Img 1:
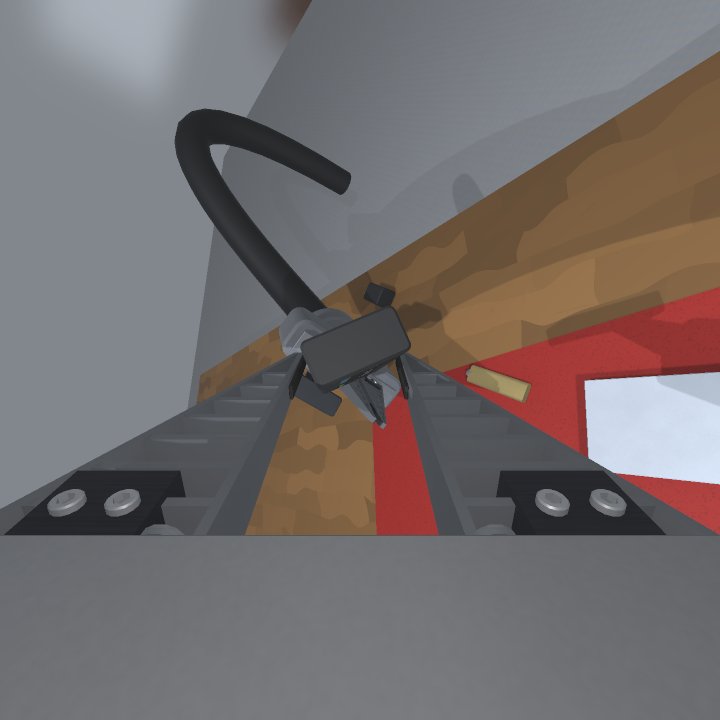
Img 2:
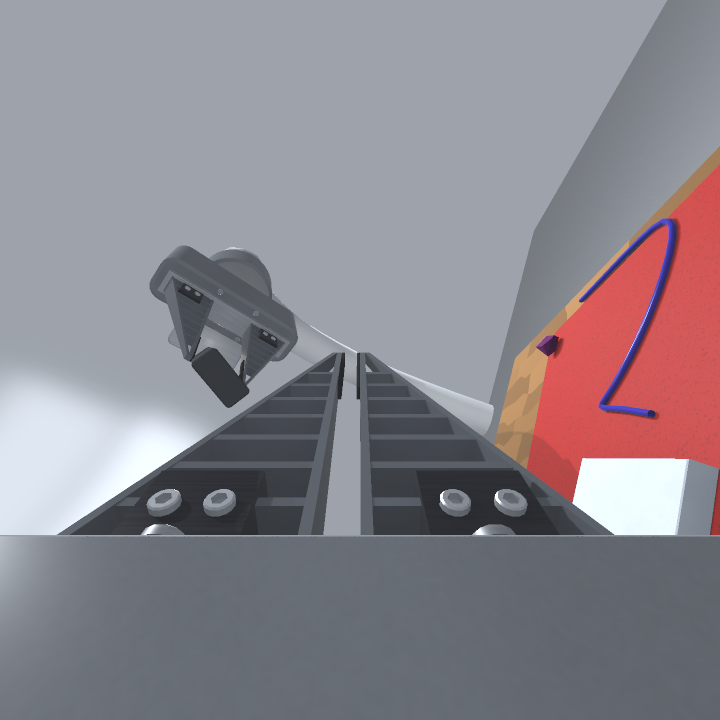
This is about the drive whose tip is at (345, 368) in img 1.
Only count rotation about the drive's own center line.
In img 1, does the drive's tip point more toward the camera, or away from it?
Away

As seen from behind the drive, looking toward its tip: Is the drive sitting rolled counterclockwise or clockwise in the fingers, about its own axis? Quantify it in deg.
Counterclockwise, 24°
